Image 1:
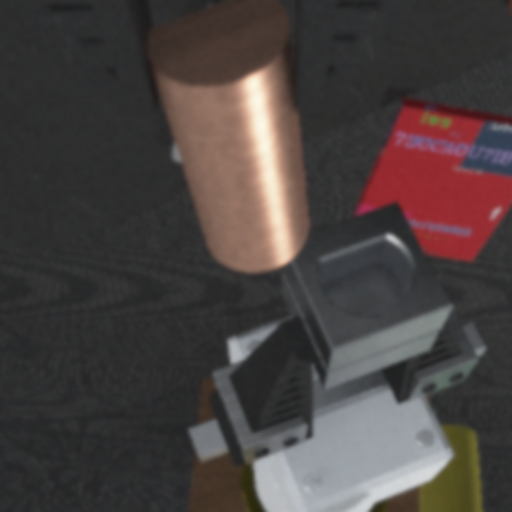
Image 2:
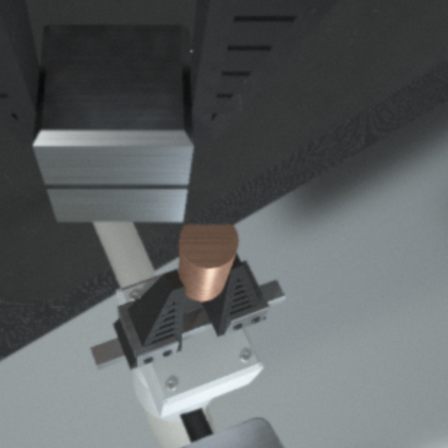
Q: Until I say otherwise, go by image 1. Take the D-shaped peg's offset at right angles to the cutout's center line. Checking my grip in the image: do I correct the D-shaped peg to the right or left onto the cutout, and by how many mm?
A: Right, 19.5 mm
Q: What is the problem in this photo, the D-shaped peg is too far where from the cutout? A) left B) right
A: A
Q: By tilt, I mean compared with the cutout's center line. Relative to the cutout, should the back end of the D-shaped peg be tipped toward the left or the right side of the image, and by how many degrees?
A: Toward the right side, 7 degrees
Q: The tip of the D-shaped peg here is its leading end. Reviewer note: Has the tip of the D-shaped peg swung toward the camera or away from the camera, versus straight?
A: The tip has swung 5° toward the camera.
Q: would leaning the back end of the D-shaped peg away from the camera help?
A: no
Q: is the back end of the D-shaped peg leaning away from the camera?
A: yes
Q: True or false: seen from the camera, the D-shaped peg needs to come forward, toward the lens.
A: False
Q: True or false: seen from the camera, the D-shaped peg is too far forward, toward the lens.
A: True
